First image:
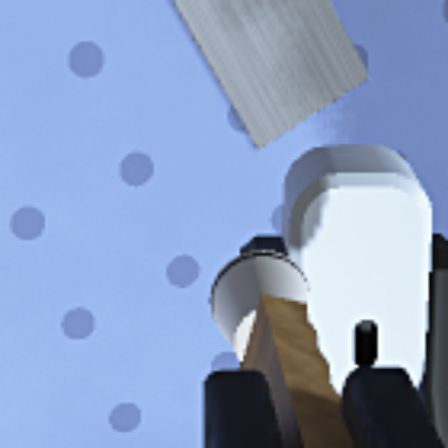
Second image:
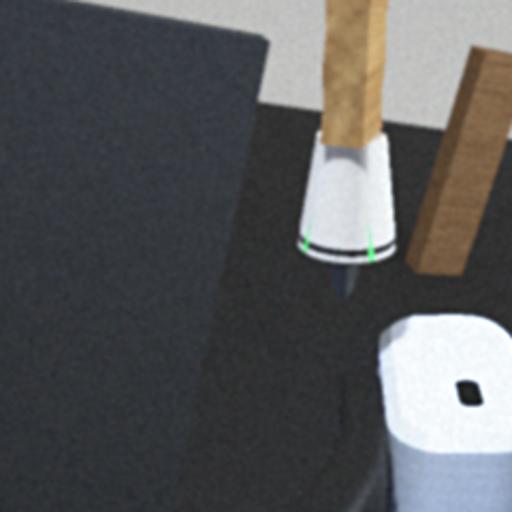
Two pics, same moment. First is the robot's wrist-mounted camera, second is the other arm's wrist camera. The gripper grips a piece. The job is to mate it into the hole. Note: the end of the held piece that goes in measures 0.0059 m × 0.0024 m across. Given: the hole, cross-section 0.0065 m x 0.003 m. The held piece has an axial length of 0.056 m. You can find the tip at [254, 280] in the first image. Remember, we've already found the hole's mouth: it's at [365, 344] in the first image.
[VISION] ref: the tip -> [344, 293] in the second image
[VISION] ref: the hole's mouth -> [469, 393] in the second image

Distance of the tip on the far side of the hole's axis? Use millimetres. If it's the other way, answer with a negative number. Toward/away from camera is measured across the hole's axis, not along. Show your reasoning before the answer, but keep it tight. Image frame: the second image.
The second image: tip at [344, 293], hole at [469, 393]
The first image: tip at [254, 280], hole at [365, 344]
Let g be the gap along the axis, d the offset away from the second image's camera, and s the offset to the right in the second image
s ≈ -15.2 mm
In the second image it looks 11.0 mm out along the axis: 0.86 g + 0.5 d + 0.04 s = 11.0
In the first image it looks -11.1 mm out along the axis: 0.39 g - 0.85 d + 0.36 s = -11.1
Solving: g = 7.6 mm, d = 10.1 mm
=> 10.1
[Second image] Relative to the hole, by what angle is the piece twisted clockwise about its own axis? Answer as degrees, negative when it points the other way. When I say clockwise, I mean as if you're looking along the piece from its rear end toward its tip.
14
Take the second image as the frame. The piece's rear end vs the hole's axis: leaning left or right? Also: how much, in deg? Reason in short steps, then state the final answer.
Tip at [344, 293]
30 mm back along its center line: [356, 42]
If it were straight, that would be at [343, 42]
The difference has a component of 12.9 px right
At about 9.17 px/mm, that's 12.9 / 9.17 = 1.4 mm
Its rear end leans asin(1.4 / 30) = 3° that way, so its tip points left
=> Right, 3 degrees
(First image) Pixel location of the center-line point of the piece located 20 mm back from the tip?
[271, 342]
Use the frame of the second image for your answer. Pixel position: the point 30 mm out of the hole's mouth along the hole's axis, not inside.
[486, 137]
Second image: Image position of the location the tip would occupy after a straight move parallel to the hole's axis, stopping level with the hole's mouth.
[344, 348]
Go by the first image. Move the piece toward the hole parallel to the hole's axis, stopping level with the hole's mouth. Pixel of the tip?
[252, 260]
